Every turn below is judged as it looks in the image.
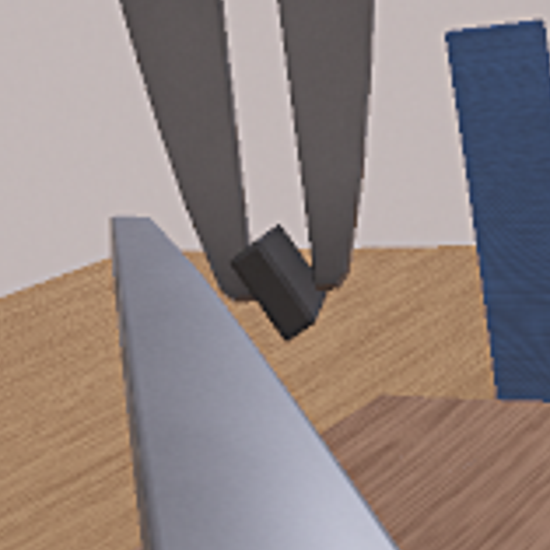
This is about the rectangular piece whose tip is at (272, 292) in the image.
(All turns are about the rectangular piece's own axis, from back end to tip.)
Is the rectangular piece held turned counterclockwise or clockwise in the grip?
counterclockwise
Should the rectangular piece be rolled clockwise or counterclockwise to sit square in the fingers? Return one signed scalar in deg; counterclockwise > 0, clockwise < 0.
-27
